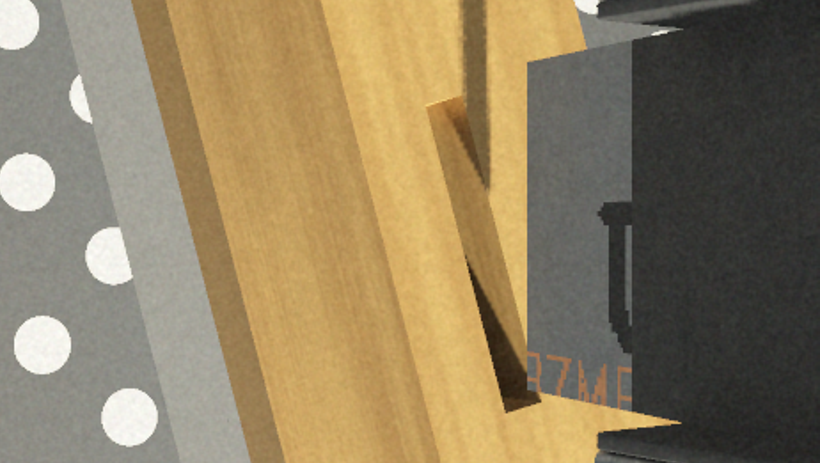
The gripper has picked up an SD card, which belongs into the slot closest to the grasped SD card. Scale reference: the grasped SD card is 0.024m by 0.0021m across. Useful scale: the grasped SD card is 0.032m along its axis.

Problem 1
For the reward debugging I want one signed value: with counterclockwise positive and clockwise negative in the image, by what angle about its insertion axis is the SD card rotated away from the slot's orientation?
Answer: -14°

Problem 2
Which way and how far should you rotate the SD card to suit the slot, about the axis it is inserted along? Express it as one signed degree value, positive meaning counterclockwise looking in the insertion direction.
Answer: +14°

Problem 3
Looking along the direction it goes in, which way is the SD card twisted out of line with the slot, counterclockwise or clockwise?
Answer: It's twisted 14° clockwise out of line.

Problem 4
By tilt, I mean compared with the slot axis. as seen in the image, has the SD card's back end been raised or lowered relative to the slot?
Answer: it's been lowered.

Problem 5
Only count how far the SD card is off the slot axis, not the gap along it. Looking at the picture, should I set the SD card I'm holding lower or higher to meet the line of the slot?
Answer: lower

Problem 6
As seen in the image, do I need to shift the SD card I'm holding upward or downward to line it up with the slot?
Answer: downward

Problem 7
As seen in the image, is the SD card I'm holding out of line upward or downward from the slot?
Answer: upward
